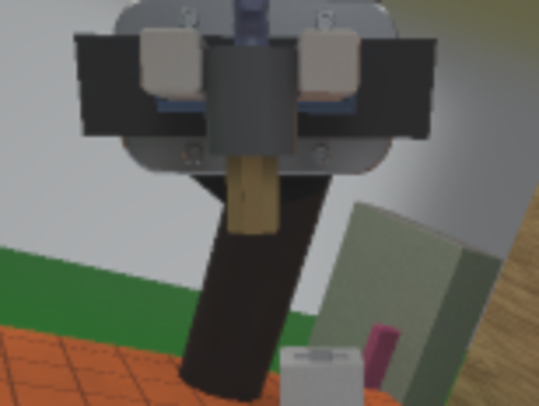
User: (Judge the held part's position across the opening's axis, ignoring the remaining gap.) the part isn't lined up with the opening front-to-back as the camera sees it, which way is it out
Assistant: back, away from the camera

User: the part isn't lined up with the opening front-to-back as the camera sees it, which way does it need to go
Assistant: forward, toward the camera

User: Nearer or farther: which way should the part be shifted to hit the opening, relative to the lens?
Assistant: Nearer

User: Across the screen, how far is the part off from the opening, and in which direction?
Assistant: 12.1 mm to the left

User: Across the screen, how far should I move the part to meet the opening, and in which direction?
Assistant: 12.1 mm to the right

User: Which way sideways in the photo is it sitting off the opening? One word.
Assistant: left
